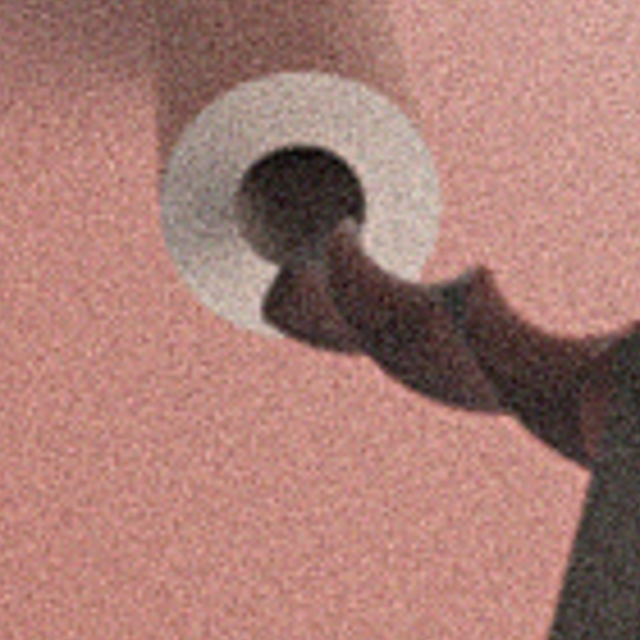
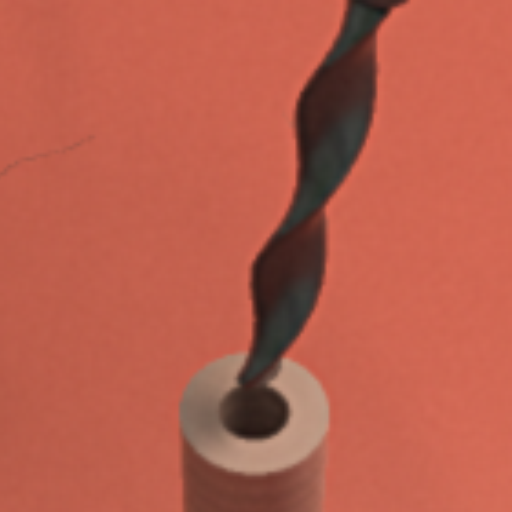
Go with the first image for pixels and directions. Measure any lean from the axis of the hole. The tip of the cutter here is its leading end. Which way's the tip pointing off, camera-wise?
Away from the camera.

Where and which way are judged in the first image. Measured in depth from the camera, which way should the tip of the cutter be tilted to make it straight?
Toward the camera

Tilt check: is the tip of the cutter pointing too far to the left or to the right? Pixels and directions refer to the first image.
left

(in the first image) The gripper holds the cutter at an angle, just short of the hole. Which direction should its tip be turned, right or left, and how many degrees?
Right, 19 degrees

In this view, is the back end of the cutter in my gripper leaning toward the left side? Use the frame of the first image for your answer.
No

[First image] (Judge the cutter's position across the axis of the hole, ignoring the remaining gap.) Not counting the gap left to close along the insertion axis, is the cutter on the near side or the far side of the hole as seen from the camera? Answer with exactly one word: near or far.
far

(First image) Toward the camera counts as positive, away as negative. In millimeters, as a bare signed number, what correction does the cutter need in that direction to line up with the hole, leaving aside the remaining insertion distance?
1.1
